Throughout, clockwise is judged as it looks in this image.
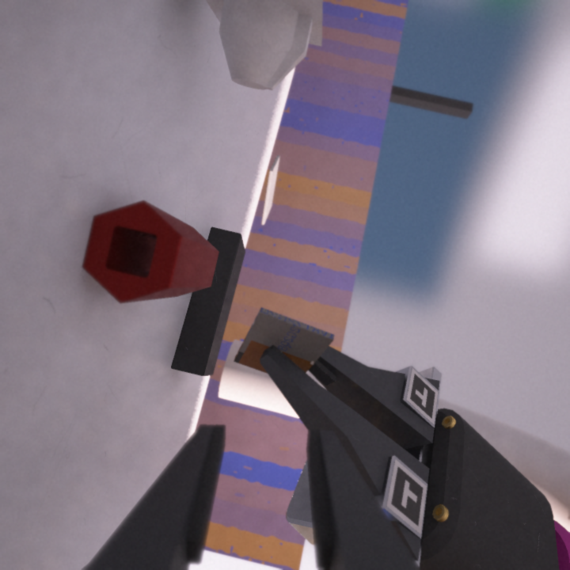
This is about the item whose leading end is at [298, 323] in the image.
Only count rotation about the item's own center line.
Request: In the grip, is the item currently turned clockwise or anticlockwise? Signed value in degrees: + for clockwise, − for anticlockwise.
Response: -12
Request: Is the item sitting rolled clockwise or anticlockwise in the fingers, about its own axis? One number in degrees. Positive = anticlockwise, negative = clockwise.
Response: +12
